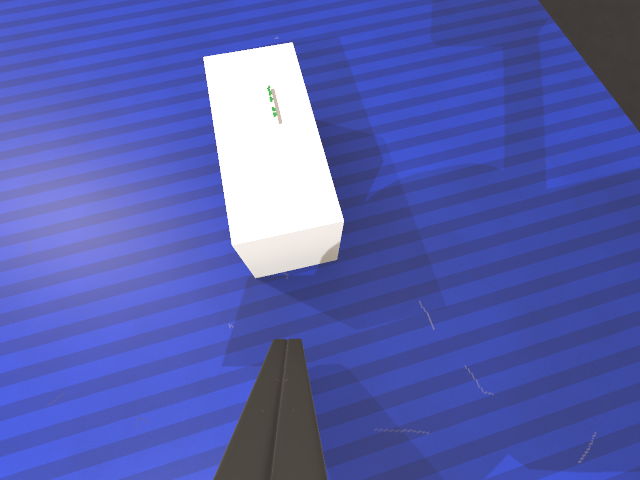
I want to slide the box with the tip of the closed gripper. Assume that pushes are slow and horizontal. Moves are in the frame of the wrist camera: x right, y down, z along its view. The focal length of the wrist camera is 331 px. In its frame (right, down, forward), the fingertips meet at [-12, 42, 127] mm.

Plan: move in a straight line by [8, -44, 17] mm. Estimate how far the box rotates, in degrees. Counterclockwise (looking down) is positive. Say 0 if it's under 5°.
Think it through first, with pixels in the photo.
The push goes from [288, 350] to [310, 235].
In the photo, it goes mostly up.
The center of mass is at [273, 163]. Projected to the push's height, it's at [276, 175].
The push's line passes right of the center of mass.
Pushing up, right of the center of mass, turns it counterclockwise.
Answer: 7
